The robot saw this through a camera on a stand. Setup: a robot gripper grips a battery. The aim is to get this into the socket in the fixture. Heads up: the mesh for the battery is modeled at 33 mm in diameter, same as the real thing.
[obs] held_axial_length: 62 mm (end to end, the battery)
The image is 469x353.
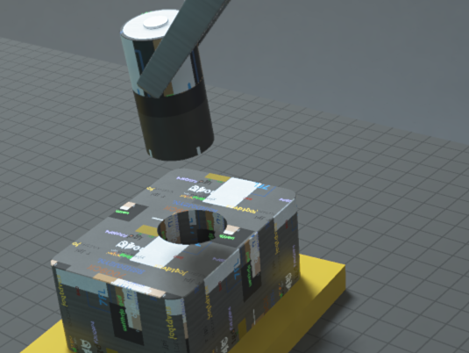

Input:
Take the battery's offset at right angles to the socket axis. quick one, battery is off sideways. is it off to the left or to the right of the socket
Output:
to the left
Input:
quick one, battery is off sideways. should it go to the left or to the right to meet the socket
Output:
to the right
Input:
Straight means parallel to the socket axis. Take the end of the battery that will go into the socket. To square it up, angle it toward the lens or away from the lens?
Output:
Toward the lens
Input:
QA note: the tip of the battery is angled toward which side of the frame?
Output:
Right
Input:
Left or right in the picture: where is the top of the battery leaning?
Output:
Left
